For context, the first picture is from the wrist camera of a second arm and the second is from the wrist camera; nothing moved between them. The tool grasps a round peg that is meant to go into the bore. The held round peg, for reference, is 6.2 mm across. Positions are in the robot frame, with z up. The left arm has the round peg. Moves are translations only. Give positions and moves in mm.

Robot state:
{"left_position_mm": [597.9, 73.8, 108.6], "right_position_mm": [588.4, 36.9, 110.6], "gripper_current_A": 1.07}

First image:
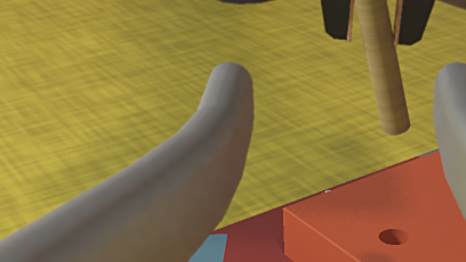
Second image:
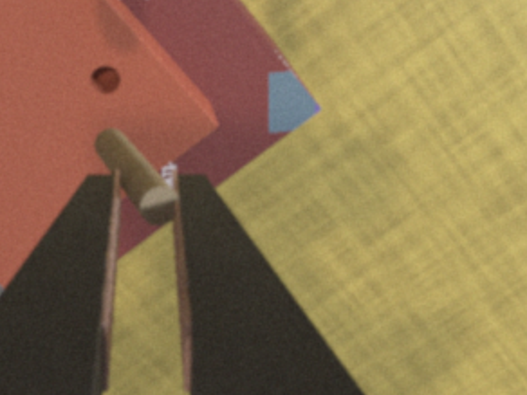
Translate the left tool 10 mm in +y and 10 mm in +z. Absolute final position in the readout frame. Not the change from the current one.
[597.9, 83.8, 118.6]
